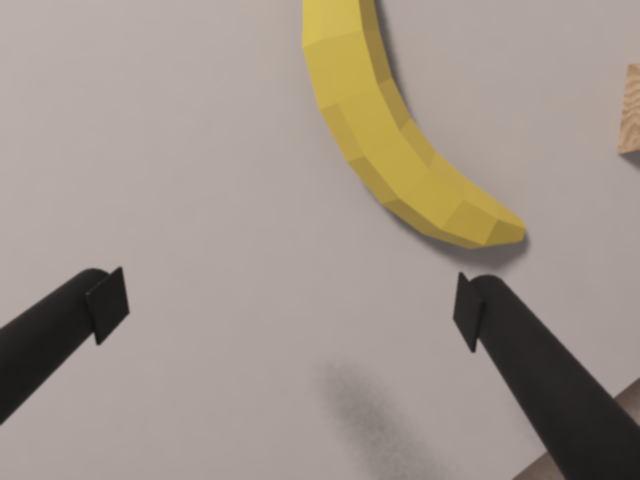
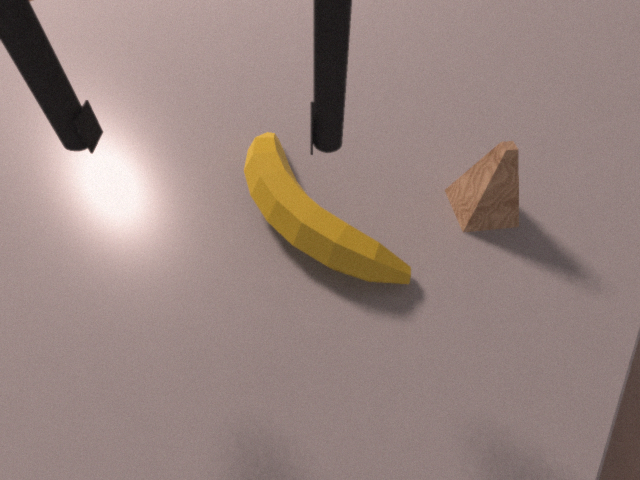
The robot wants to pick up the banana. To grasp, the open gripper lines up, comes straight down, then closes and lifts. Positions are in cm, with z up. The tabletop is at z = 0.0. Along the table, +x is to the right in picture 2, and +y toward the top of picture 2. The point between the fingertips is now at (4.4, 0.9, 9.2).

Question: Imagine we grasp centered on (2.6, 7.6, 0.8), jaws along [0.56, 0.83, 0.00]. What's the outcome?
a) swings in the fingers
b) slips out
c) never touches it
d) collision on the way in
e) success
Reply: d
